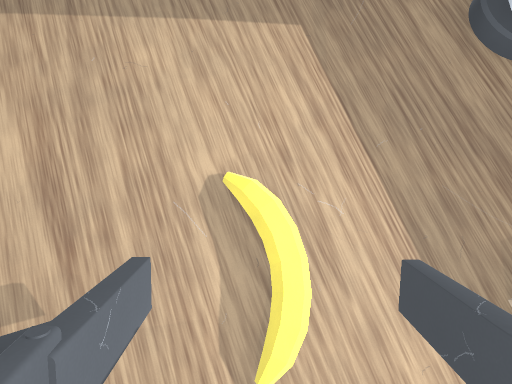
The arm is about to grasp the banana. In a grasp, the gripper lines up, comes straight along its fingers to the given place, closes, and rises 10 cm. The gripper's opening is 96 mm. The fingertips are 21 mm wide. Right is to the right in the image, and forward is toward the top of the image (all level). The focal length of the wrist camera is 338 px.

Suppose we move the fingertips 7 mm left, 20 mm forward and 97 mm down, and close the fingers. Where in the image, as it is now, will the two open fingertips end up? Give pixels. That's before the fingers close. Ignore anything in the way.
(183, 259) and (325, 261)

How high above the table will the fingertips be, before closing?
11 mm

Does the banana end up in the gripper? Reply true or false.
true
